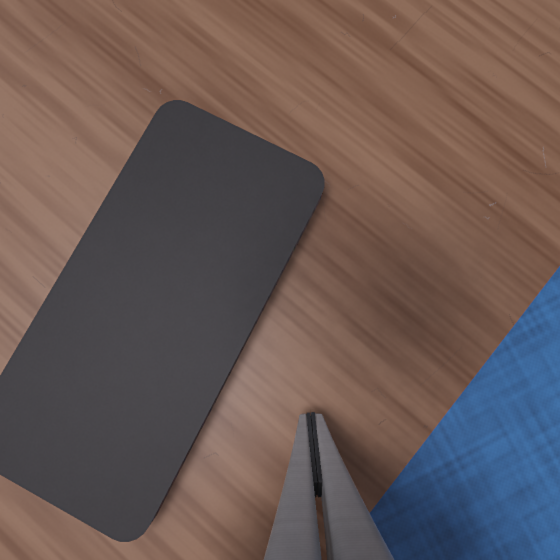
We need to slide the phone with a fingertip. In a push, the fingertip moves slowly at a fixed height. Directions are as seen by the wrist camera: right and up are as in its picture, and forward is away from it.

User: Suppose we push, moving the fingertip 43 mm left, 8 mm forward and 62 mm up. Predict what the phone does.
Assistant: It slides, and turns counterclockwise by about 25° (seen from above).

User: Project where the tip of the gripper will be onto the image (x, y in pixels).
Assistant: (190, 243)

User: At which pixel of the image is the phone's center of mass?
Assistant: (156, 305)

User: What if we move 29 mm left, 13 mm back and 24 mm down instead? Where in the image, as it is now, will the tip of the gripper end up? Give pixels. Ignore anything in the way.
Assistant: (220, 510)
